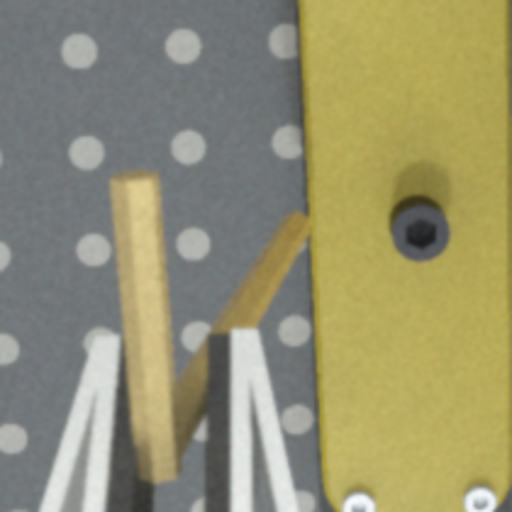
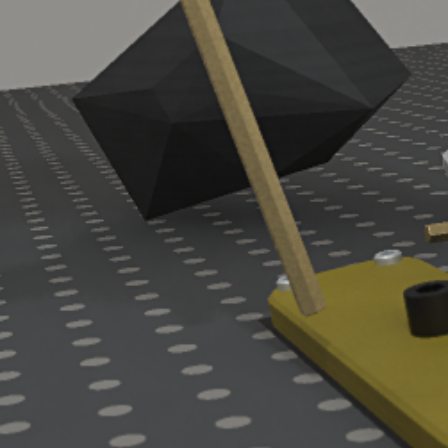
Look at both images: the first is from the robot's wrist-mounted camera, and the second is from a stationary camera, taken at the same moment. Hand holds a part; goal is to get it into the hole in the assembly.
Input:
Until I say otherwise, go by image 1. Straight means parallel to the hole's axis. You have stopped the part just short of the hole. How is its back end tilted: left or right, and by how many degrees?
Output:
Left, 11°
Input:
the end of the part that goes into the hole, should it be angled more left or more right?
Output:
left
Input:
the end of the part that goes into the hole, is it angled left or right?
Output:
right
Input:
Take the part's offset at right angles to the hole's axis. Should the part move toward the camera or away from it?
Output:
away
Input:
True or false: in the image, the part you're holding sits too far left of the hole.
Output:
True
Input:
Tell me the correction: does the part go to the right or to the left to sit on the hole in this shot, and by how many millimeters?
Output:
To the right, 17.2 millimeters
